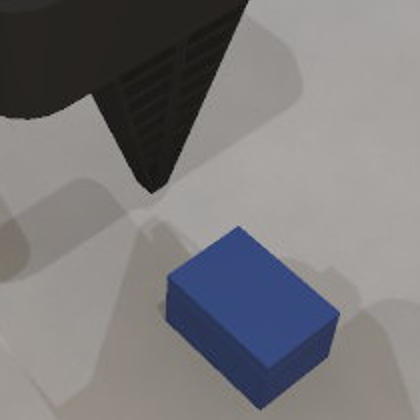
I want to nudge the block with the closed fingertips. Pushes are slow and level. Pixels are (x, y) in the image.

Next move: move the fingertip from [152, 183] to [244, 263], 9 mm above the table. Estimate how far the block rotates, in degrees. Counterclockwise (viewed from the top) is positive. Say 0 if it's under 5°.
-7
